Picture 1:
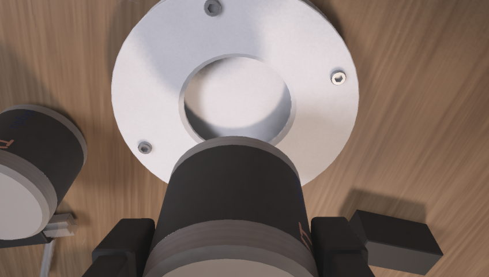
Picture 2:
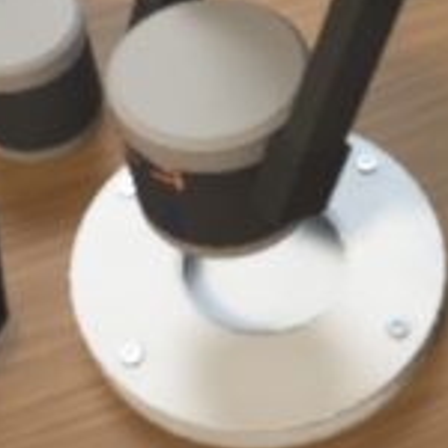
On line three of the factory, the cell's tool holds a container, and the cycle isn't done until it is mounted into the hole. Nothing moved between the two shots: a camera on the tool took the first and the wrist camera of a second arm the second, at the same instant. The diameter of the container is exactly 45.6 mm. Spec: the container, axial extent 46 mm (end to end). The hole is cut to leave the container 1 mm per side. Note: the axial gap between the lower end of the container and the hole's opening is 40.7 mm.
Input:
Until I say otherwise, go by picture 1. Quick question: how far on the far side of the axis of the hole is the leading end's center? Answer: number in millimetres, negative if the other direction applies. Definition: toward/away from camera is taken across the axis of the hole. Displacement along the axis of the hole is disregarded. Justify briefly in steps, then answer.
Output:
Picture 1: leading end at [235, 186], hole at [237, 110]
Picture 2: leading end at [227, 187], hole at [263, 256]
Let g be the gap along the axis, d the offset away from picture 1's camera, and s the offset to the right in picture 1
s ≈ 0.4 mm
In picture 1 it looks 26.9 mm out along the axis: 0.49 g + 0.87 d = 26.9
In picture 2 it looks 18.4 mm out along the axis: 0.53 g - 0.36 d - 0.77 s = 18.4
Solving: g = 40.7 mm, d = 8.0 mm
So: 8.0
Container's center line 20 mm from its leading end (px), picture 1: [233, 229]
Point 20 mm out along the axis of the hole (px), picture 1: [236, 135]
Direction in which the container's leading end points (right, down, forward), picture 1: [0.01, -0.56, 0.83]
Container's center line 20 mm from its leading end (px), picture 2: [219, 138]
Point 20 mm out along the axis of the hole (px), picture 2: [258, 217]
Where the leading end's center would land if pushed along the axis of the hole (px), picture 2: [240, 270]
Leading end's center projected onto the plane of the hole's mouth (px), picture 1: [237, 125]

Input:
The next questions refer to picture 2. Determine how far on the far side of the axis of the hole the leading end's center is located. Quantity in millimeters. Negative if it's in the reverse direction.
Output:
-3.6

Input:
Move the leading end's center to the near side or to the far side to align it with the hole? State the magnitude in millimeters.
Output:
3.6 mm to the far side

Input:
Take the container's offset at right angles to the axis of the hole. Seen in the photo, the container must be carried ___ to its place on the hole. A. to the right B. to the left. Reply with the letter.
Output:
A

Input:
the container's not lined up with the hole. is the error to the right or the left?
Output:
to the left
